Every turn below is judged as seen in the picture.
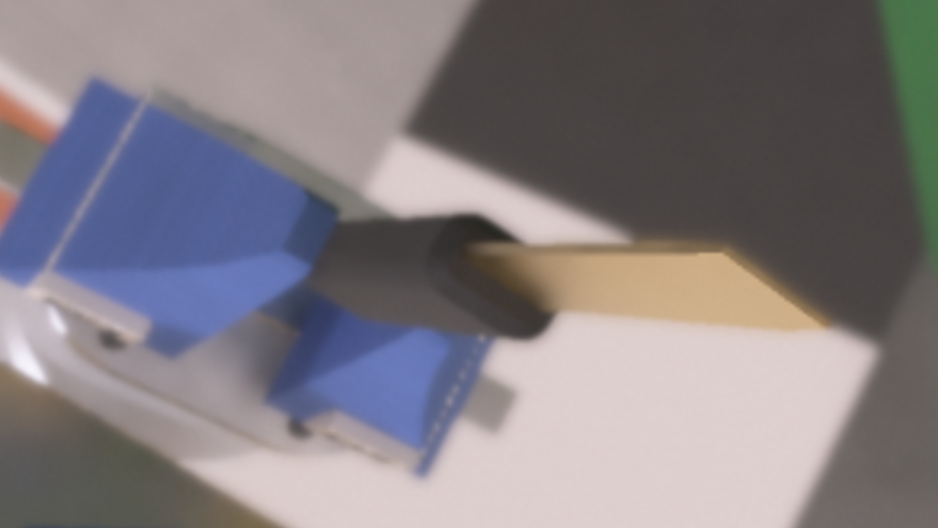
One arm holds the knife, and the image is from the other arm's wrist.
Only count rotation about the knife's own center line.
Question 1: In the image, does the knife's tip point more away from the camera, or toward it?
Toward
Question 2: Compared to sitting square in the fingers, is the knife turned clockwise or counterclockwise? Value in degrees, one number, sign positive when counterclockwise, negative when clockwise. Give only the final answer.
-4
